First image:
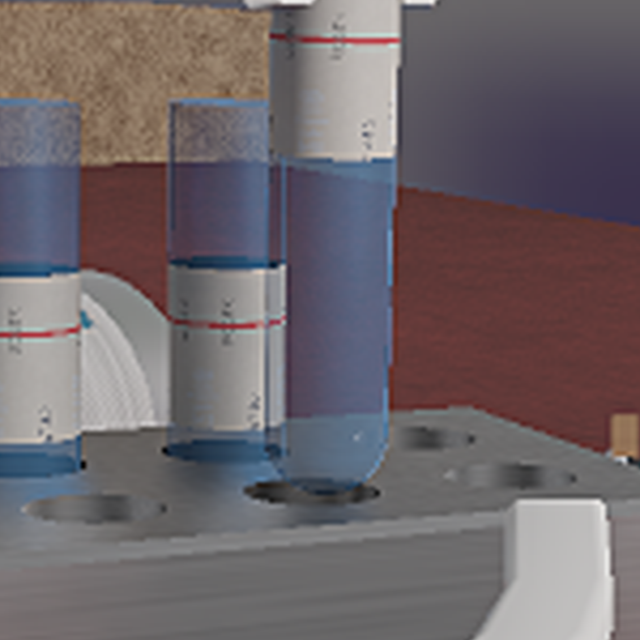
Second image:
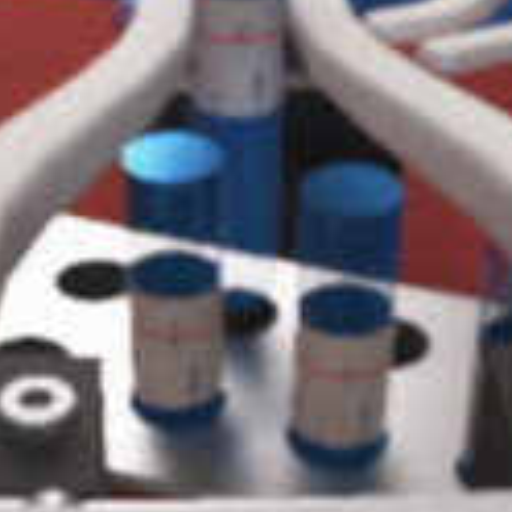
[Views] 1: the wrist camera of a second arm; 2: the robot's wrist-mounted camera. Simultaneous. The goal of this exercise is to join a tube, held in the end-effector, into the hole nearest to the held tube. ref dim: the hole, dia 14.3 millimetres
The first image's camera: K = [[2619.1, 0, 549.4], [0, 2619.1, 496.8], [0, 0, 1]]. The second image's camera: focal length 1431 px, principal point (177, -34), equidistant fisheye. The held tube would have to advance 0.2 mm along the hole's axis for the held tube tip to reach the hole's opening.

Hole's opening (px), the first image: (312, 491)
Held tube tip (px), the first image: (324, 492)
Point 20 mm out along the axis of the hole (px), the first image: (314, 302)
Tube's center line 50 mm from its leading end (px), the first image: (334, 5)
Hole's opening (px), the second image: (235, 311)
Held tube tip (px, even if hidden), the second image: (234, 303)
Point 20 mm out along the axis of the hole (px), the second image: (236, 198)
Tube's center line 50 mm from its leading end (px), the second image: (238, 1)
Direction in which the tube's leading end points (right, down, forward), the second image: [0.01, 0.94, 0.34]
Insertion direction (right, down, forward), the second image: [0.01, 0.94, 0.35]
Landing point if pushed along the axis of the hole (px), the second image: (234, 304)
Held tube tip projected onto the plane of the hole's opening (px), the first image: (324, 494)
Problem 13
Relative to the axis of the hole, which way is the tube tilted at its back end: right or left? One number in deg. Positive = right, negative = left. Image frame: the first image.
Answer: 0
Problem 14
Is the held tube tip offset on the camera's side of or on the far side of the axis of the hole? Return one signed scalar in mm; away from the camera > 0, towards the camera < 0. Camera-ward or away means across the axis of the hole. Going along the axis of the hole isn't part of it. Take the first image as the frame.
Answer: -1
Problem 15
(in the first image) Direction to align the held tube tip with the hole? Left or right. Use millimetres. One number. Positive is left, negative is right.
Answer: +1
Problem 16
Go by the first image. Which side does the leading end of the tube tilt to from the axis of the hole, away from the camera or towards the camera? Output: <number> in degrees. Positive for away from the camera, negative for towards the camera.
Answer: +1
